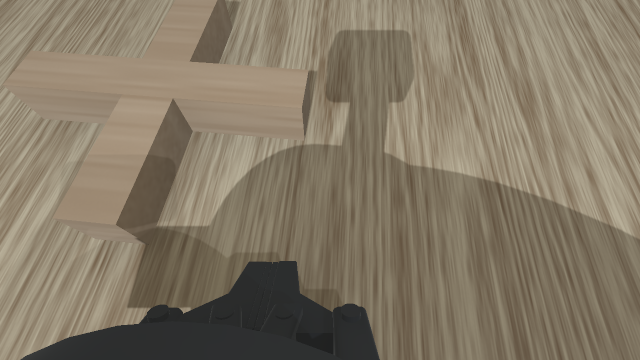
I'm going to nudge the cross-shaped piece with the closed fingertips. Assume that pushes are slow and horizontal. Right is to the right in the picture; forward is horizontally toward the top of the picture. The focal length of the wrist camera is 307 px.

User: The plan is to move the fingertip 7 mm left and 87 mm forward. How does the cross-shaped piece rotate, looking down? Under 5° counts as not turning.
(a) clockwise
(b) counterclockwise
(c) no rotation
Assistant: b

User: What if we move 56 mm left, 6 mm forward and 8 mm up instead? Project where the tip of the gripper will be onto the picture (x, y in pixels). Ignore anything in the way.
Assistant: (85, 247)

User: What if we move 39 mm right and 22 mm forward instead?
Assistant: (391, 209)
